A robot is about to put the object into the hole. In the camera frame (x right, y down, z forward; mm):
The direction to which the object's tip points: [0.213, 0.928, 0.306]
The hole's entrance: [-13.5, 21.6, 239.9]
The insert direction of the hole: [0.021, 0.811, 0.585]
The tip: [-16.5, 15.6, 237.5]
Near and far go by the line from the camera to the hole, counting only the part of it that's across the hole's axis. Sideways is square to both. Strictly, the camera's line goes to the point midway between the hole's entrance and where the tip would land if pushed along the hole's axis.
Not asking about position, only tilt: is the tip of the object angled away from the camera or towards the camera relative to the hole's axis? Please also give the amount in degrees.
18.4 degrees towards
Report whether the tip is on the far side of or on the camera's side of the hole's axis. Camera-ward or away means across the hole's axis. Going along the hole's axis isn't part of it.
Far side
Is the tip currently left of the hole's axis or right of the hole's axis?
Left
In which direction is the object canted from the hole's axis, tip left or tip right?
Right
